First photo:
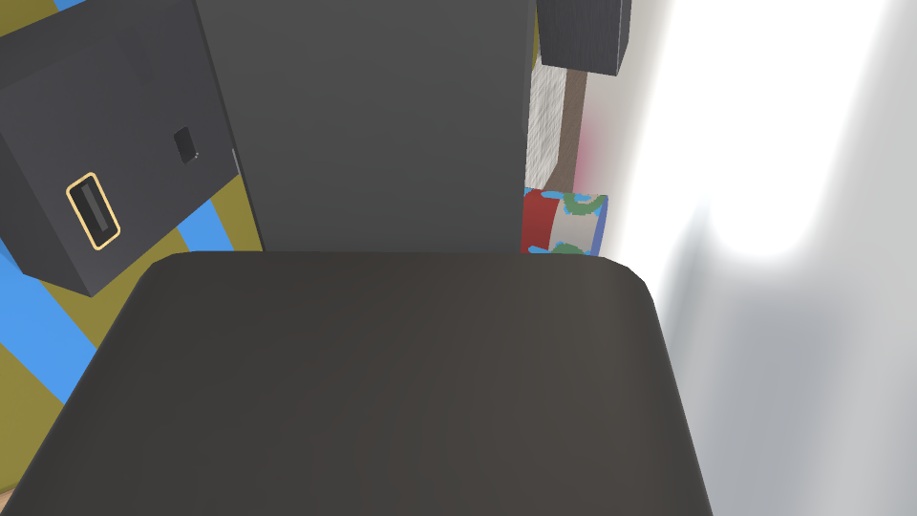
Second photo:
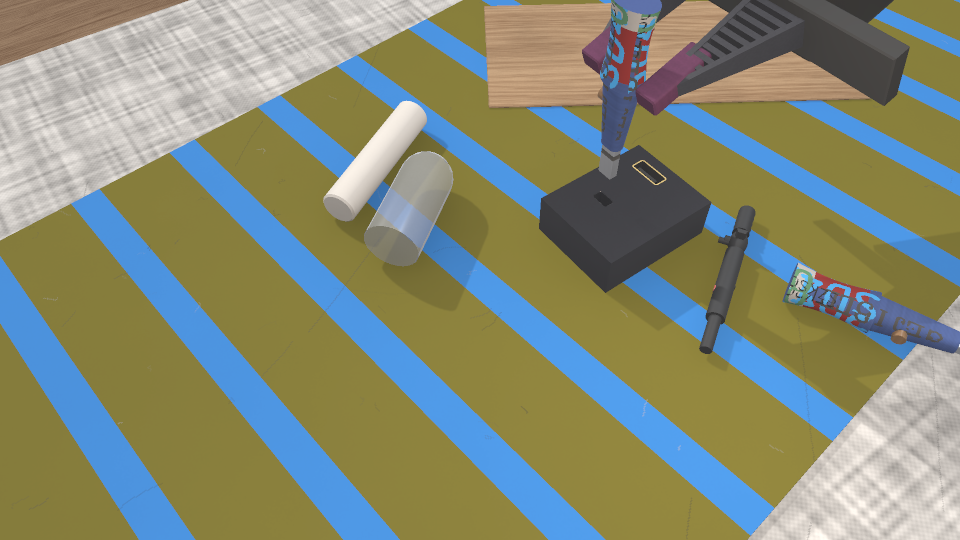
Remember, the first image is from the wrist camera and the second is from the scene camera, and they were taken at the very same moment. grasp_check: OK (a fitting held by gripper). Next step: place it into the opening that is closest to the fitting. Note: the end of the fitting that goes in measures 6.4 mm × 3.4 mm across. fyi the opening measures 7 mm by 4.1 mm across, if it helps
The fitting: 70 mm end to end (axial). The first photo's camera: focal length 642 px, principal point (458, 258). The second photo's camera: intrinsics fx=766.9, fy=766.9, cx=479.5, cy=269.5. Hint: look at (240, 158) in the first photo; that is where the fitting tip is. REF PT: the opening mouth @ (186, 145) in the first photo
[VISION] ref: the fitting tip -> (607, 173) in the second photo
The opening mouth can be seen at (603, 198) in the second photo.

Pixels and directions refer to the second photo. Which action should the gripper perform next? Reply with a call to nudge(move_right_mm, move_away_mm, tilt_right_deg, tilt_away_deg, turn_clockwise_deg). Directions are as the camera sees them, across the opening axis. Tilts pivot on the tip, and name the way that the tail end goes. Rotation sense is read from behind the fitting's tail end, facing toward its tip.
nudge(0.0, 0.0, 0, 0, 0)
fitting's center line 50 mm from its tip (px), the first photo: (482, 216)
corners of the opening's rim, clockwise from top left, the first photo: (173, 134), (188, 125), (198, 155), (184, 165)
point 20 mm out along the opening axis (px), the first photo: (269, 165)
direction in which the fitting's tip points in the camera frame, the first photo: [-0.92, -0.24, 0.30]
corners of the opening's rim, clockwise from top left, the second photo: (592, 195), (601, 190), (613, 201), (605, 206)
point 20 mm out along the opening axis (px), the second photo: (609, 159)
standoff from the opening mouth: 13.3 mm
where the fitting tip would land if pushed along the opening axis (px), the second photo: (603, 198)
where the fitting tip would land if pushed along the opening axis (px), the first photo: (186, 145)
